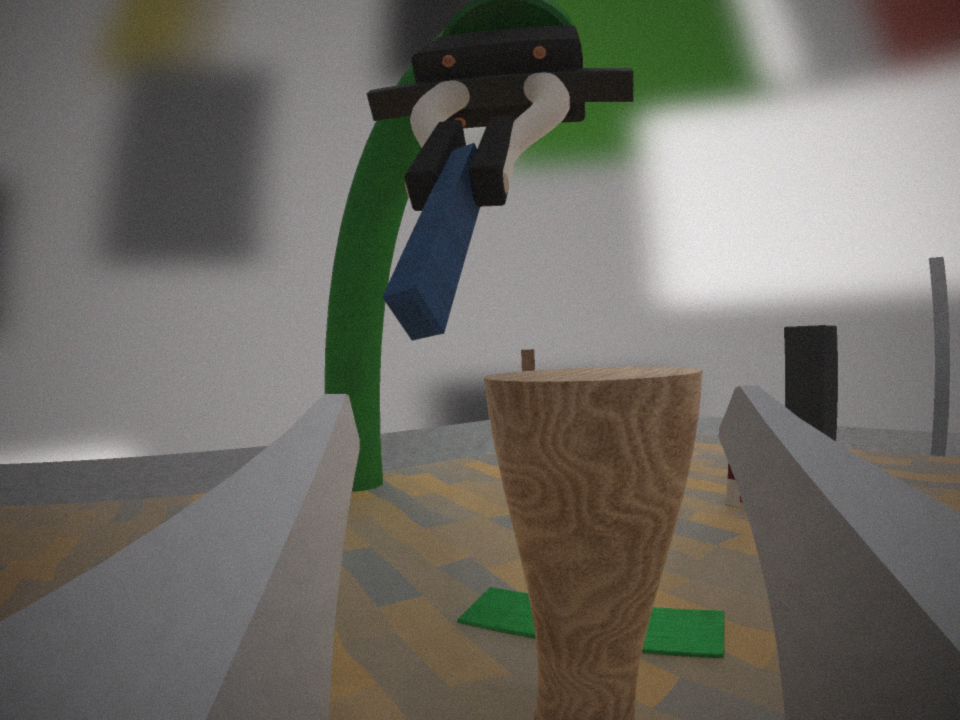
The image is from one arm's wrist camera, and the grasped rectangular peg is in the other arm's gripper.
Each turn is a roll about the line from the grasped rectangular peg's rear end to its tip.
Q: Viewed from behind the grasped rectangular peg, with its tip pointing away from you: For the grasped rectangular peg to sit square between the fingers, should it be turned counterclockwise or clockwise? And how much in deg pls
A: counterclockwise, 15°
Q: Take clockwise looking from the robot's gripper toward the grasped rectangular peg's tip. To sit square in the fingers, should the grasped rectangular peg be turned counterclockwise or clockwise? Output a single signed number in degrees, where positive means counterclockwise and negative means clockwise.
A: 15
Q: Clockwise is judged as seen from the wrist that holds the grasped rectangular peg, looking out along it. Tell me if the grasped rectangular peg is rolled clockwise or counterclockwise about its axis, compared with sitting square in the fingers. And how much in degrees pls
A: clockwise, 15°
